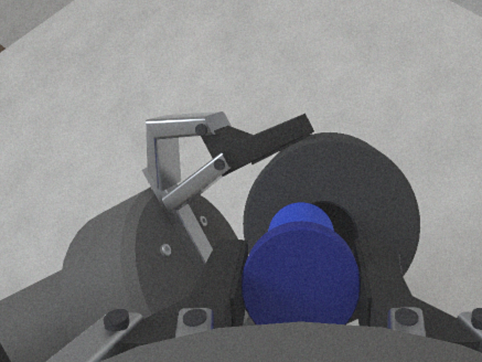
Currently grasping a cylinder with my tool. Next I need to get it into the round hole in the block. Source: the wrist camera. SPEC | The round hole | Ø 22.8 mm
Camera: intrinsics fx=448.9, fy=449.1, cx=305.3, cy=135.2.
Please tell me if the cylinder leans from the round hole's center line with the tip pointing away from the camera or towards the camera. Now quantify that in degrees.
0°

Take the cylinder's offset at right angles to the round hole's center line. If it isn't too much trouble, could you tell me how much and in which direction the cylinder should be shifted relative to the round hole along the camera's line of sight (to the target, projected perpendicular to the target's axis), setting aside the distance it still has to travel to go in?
0.9 mm away from the camera

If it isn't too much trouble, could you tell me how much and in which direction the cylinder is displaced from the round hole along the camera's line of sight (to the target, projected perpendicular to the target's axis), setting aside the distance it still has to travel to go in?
0.9 mm toward the camera

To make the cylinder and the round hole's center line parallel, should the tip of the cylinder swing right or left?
right
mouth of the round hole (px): (323, 235)
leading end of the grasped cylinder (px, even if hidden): (301, 233)
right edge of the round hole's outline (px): (356, 237)
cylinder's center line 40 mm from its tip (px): (301, 276)
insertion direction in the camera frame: [0.03, -0.06, 1.00]
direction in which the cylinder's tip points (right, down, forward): [-0.01, -0.06, 1.00]
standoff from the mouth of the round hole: 2.2 mm
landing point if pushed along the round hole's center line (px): (301, 231)
